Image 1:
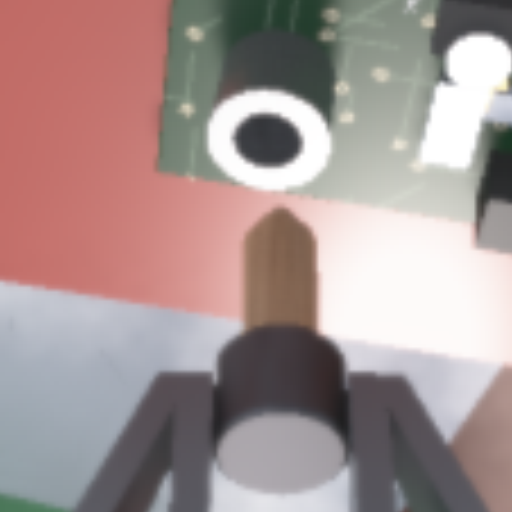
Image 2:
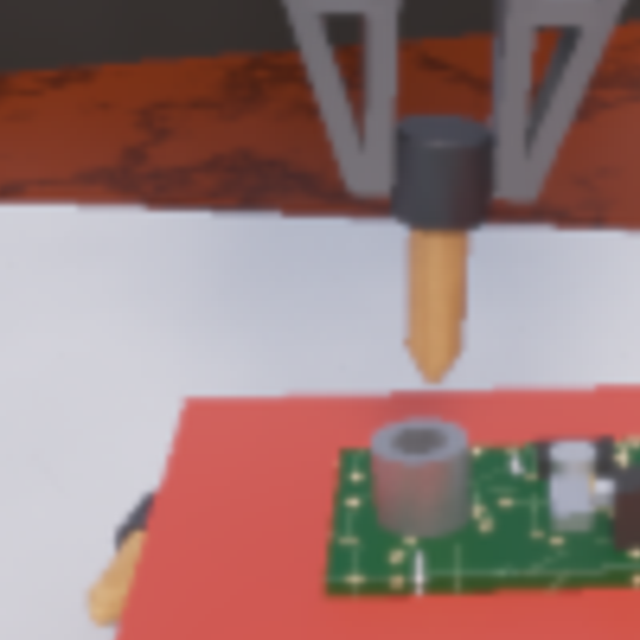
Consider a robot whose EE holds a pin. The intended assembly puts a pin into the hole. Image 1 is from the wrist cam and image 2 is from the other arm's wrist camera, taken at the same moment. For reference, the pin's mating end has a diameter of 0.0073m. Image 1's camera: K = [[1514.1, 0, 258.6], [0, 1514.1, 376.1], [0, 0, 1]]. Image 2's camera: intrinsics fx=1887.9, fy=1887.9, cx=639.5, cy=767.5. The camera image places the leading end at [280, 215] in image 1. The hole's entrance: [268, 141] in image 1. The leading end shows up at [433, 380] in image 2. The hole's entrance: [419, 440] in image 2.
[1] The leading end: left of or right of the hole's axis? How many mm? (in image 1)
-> right, 2.3 mm

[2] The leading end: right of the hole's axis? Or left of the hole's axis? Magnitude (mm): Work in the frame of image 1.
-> right, 2.3 mm

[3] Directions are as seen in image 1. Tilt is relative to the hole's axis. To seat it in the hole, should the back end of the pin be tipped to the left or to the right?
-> left

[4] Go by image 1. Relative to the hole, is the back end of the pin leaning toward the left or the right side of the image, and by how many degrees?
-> Toward the right side, 6 degrees

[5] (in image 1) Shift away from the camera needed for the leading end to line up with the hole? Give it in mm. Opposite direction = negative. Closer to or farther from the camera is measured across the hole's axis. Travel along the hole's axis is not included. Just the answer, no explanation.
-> -1.7

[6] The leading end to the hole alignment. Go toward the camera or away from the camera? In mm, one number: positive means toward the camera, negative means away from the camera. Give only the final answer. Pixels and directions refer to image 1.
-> 1.7
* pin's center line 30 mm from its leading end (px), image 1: [281, 447]
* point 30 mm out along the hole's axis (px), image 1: [232, 353]
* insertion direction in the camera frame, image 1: [0.11, -0.73, 0.67]
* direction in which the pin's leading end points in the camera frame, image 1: [0.01, -0.74, 0.68]
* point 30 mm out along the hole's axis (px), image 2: [401, 208]
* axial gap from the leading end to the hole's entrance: 8.9 mm
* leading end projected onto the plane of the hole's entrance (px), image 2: [437, 446]
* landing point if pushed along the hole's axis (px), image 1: [288, 157]

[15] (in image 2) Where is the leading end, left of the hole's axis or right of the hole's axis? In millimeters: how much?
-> right, 2.3 mm

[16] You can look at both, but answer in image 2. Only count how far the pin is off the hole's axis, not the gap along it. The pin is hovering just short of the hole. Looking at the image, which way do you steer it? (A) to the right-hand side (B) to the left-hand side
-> B

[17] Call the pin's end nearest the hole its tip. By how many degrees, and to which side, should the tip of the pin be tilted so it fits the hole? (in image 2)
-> 6° to the right

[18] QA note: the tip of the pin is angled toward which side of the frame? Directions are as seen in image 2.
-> Left

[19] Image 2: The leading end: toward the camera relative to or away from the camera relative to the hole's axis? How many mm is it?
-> toward, 1.8 mm
